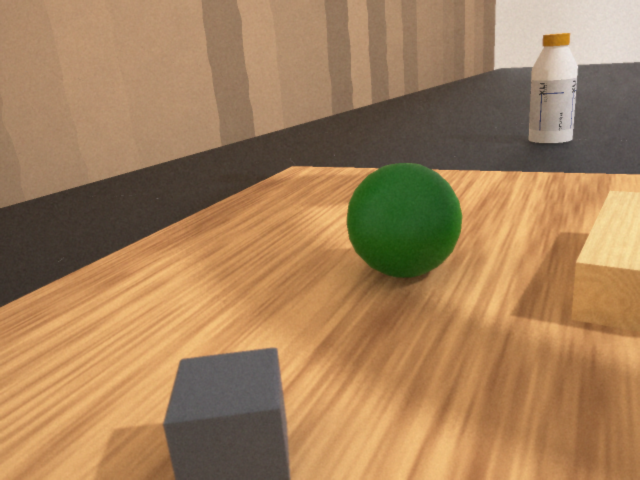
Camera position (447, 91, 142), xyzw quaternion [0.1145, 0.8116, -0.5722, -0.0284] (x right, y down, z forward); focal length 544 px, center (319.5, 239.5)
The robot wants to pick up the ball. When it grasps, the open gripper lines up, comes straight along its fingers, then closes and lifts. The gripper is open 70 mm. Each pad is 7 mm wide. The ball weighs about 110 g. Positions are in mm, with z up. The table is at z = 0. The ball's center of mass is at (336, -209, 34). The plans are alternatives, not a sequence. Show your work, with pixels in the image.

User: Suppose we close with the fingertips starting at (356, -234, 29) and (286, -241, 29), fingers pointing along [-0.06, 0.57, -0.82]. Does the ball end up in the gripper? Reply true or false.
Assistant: Open fingertips: (360, 221) and (454, 203)
Their height above the table: 29 mm
Way in: a finger hits the ball at (358, 208).
Answer: false

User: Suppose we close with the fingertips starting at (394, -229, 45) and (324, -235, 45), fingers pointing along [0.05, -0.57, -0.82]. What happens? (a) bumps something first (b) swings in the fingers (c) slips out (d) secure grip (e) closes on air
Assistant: Open fingertips: (303, 207) and (405, 190)
Their height above the table: 45 mm
Way in: a finger hits the ball at (418, 166).
Answer: a
